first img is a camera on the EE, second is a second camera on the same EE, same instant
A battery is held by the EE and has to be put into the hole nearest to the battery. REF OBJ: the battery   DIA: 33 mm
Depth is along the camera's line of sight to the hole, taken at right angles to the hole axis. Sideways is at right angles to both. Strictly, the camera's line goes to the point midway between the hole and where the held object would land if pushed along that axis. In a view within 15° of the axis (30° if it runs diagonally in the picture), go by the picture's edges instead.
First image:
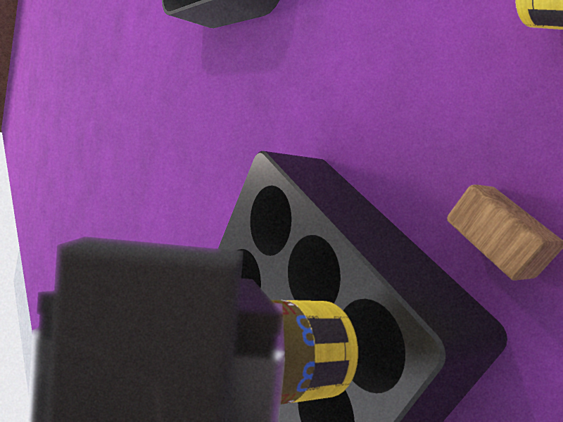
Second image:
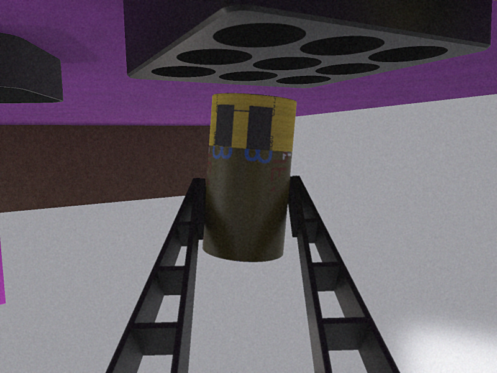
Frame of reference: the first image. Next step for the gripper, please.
Tilt the battery's rear end 5° toward the bottom of the picture and 2° to the far side, pivoting on its tip. Move the battery 2.1 mm toward the bottom of the picture and 1.1 mm to the far side. Then slide it straight in.
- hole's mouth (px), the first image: (367, 345)
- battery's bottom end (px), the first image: (324, 347)
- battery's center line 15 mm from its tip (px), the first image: (292, 349)
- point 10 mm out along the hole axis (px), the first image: (349, 348)
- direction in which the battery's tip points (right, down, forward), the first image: [0.79, 0.14, 0.60]
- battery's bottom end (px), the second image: (254, 98)
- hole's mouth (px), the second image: (259, 36)
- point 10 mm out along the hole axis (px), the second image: (259, 63)
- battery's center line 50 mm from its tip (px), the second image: (244, 224)
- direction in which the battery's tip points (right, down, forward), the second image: [0.08, -0.99, -0.11]
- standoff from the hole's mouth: 23.3 mm
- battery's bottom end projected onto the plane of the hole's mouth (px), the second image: (253, 36)
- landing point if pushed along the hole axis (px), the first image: (368, 339)
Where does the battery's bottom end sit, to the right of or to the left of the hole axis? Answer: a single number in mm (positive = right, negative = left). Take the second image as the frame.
-2.3
